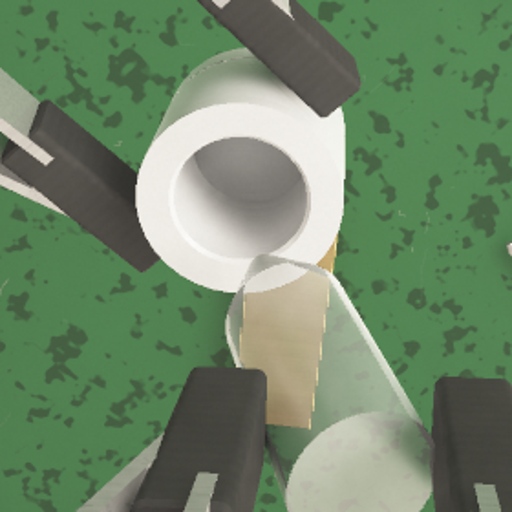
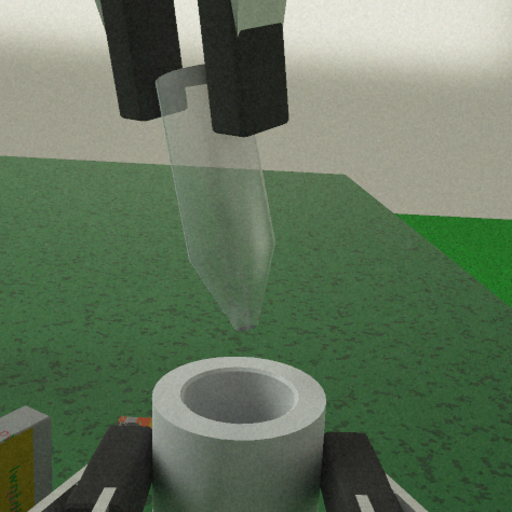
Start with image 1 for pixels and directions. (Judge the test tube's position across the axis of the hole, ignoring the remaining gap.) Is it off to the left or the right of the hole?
right
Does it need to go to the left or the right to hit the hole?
left
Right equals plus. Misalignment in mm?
5.6 mm
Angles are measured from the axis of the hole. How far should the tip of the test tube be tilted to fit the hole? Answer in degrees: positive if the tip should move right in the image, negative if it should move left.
+17°
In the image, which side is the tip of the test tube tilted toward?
Left
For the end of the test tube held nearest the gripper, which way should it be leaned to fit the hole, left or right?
left
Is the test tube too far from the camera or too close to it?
Too far from the camera, by 5.3 mm.
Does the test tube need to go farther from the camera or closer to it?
Closer to the camera, by 5.3 mm.
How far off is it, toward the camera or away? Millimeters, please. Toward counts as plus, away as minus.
-5.3 mm
